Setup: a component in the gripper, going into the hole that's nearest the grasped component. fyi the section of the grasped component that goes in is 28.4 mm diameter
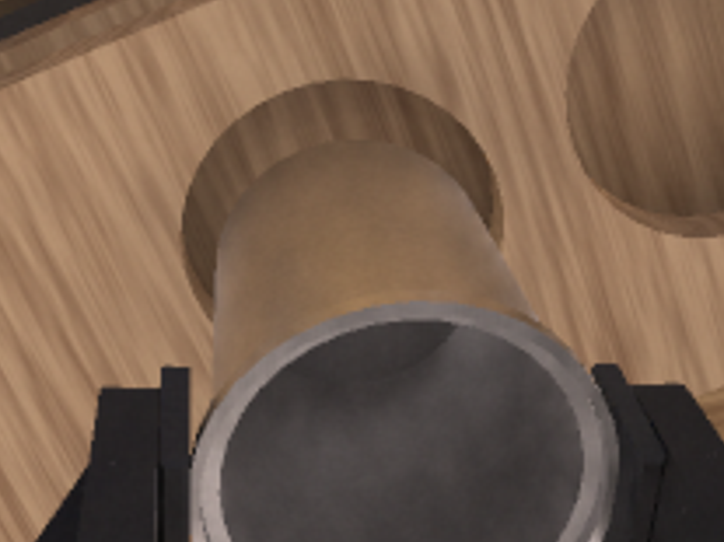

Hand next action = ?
It's lined up and straight, so slide it straight in.
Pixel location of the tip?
(351, 268)
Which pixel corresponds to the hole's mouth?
(343, 235)
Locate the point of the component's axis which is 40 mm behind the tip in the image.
(401, 475)
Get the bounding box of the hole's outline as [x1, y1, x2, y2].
[180, 79, 503, 379]
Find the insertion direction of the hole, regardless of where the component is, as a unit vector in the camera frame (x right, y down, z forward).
[0.03, -0.38, 0.92]
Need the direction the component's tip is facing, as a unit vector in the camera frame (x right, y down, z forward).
[0.03, -0.38, 0.92]
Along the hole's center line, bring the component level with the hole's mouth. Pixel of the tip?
(343, 235)
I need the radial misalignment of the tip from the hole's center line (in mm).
0.0 mm
